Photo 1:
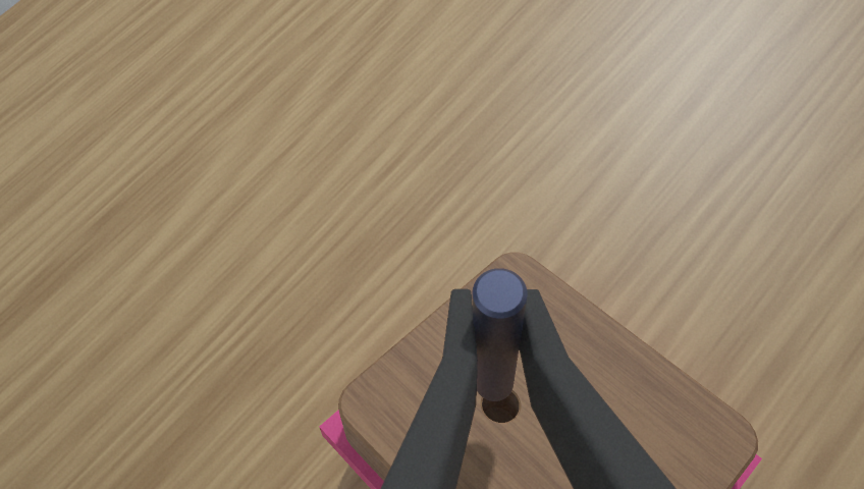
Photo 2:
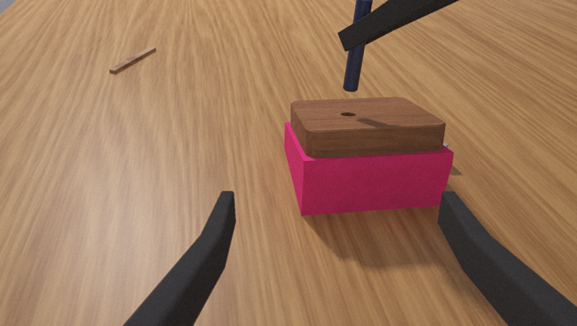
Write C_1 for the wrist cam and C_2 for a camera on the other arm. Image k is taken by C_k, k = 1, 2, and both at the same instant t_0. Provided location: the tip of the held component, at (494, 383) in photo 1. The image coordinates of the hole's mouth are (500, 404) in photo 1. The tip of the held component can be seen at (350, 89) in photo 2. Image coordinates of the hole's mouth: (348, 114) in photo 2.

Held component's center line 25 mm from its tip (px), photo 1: (496, 349)
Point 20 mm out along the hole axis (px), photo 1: (507, 370)
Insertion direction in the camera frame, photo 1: [0.02, 0.59, 0.80]
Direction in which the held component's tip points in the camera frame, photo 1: [0.08, 0.46, 0.88]
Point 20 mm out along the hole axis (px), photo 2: (350, 83)
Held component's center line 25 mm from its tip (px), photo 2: (356, 50)
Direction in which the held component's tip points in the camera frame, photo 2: [-0.09, 0.87, 0.49]
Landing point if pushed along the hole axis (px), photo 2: (348, 115)
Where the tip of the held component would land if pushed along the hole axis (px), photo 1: (489, 410)
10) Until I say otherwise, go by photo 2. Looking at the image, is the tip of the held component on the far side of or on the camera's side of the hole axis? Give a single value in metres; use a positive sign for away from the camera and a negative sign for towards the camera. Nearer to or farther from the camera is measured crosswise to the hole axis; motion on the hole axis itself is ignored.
-0.003
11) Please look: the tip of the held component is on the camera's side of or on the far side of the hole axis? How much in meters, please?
0.003 m to the camera's side
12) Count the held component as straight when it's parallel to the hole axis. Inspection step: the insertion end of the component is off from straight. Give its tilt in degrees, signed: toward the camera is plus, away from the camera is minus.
-7.2°
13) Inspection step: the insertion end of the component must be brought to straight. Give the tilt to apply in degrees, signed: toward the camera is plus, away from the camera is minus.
7.2°
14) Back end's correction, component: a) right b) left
b
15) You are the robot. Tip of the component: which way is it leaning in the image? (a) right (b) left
b
